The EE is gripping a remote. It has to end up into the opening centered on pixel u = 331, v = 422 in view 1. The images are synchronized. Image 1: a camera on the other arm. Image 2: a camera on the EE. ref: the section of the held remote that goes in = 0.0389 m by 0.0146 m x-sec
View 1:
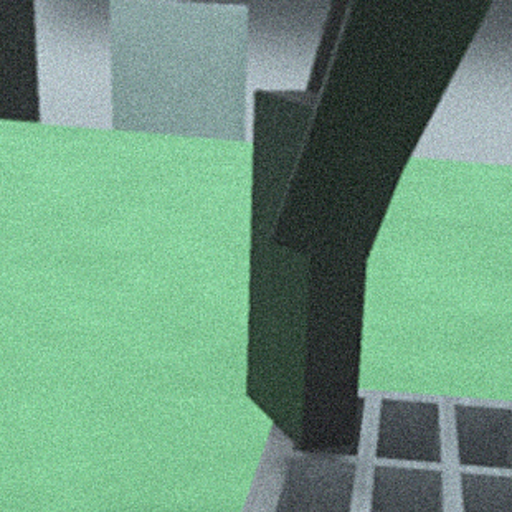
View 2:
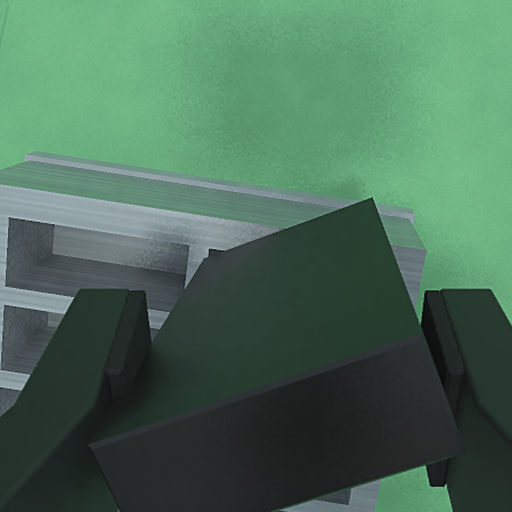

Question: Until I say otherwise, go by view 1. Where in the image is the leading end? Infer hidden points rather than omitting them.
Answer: [297, 419]
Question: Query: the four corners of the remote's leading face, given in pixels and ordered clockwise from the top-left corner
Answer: [248, 397], [293, 391], [352, 444], [302, 451]
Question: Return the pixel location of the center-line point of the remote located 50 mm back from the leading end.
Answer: [306, 231]
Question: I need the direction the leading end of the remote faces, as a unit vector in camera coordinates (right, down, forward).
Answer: [-0.05, 0.93, 0.36]
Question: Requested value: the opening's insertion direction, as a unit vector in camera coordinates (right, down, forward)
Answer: [-0.05, 0.93, 0.36]
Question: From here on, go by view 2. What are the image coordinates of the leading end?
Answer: [299, 258]
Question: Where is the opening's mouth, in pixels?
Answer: [294, 297]
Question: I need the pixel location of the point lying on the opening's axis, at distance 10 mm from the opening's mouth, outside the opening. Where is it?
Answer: [292, 312]
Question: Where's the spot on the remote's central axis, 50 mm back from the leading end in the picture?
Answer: [288, 343]
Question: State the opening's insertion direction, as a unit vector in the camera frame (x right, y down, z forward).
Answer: [0.05, -0.23, 0.97]
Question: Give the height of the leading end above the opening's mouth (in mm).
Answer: 0.1 mm
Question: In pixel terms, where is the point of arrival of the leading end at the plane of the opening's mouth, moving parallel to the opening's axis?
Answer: [299, 258]
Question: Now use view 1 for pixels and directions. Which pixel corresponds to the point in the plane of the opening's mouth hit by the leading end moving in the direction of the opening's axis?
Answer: [297, 420]
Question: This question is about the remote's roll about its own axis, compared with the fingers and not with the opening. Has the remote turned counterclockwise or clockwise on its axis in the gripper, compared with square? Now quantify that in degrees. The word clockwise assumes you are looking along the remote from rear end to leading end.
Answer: counterclockwise, 21 degrees
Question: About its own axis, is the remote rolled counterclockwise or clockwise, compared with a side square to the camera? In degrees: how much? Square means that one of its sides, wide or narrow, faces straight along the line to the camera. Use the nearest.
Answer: counterclockwise, 24 degrees
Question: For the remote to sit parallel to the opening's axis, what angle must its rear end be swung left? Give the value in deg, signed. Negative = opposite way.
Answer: 0
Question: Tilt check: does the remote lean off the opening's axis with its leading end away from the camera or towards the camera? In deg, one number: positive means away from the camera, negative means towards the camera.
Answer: 0
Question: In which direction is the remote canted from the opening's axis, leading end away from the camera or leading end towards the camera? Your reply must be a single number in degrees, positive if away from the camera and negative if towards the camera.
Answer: 0
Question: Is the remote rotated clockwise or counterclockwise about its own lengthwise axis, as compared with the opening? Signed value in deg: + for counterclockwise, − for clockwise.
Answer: +29
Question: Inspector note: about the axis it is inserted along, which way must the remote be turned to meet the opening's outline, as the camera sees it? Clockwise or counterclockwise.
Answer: clockwise
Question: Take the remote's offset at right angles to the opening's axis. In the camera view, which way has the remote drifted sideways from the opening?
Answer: To the left
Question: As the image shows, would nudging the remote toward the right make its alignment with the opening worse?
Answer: No
